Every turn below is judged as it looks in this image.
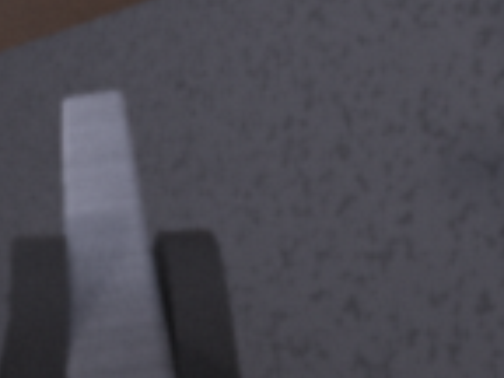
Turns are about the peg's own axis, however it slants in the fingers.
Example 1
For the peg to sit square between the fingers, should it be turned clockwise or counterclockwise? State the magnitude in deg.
9 deg clockwise
